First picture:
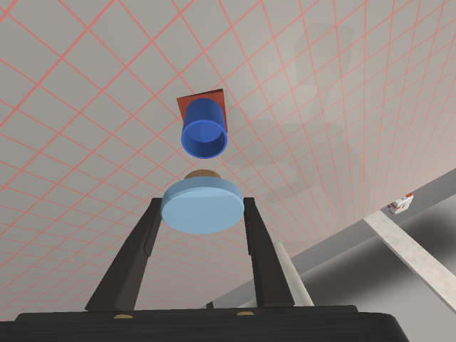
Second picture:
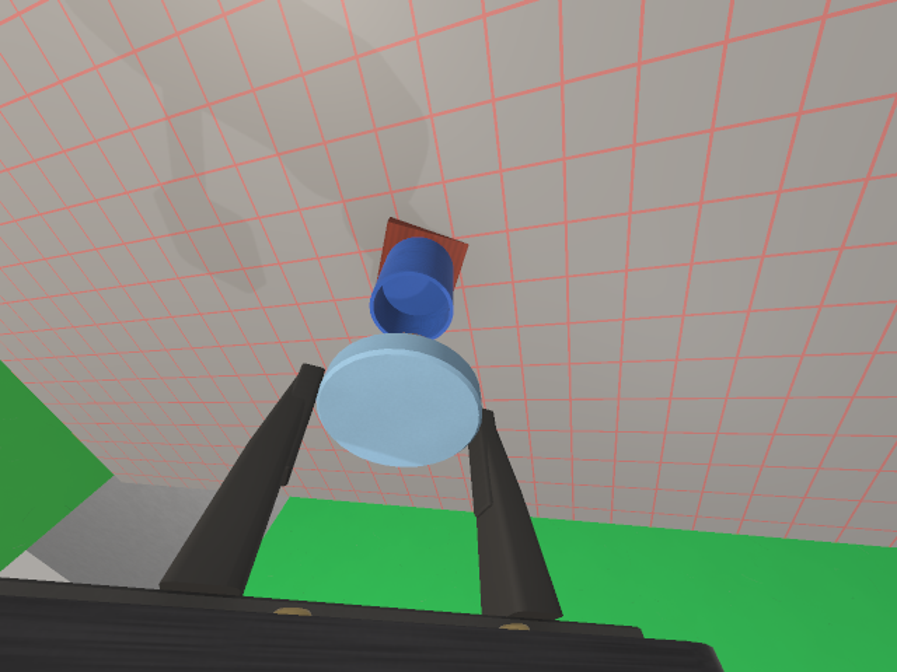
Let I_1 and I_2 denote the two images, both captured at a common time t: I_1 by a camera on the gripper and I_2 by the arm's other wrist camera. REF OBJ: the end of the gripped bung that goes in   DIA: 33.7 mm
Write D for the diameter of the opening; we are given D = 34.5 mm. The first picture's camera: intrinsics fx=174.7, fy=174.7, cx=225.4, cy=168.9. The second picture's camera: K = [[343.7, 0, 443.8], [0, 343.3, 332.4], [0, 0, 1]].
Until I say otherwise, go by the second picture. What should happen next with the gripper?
Move the gripped bung 2.6 mm left and 4.6 mm farther from the camera. Then guide it straight in.
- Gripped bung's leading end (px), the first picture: (203, 183)
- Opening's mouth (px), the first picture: (204, 141)
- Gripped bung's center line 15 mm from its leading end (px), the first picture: (203, 201)
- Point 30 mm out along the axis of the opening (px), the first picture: (205, 165)
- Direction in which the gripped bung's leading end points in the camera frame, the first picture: [-0.11, -0.69, 0.71]
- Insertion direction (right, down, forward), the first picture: [-0.10, -0.68, 0.73]
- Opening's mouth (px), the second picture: (411, 310)
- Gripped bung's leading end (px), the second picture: (408, 364)
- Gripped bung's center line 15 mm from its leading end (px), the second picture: (403, 394)
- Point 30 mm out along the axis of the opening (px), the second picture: (403, 350)
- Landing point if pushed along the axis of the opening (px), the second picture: (418, 302)
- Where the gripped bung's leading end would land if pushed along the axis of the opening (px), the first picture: (202, 146)
